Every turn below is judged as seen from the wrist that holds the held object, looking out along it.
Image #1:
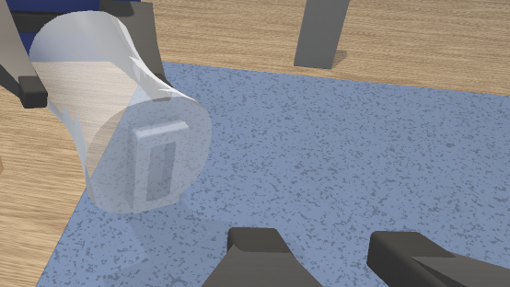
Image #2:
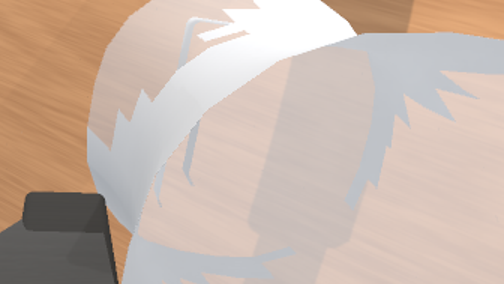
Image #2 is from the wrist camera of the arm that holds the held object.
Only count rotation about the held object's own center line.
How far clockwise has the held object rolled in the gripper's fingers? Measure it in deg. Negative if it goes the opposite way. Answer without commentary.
7

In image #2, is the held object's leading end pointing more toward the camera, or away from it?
away
